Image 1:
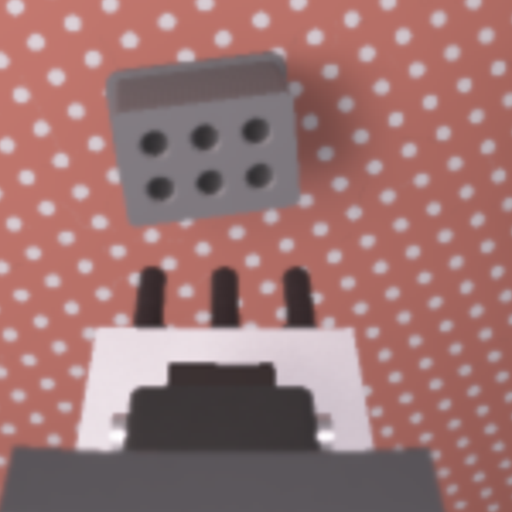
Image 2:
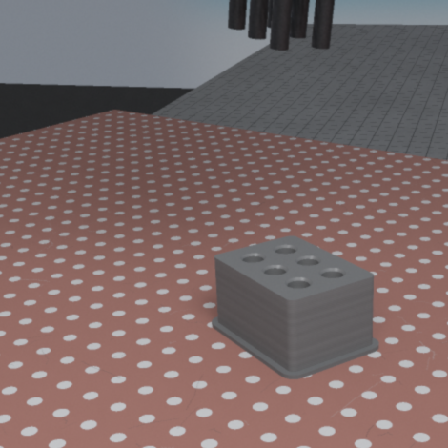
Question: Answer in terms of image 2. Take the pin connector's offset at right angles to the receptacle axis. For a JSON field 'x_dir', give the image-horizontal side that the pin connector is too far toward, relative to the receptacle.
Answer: left
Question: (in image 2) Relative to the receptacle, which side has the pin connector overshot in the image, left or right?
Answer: Left
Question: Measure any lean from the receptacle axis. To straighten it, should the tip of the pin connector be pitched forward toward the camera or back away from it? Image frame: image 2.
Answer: The tip should be pitched forward toward the camera.
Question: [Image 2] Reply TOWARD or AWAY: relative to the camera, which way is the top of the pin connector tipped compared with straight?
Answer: TOWARD
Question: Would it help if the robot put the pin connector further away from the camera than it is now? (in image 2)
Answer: Yes
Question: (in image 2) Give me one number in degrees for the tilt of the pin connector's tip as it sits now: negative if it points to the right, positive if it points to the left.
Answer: +6°
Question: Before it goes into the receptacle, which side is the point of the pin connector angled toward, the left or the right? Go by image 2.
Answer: It's angled toward the left.
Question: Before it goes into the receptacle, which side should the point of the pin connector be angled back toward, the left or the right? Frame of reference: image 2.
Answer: It should be angled back toward the right.
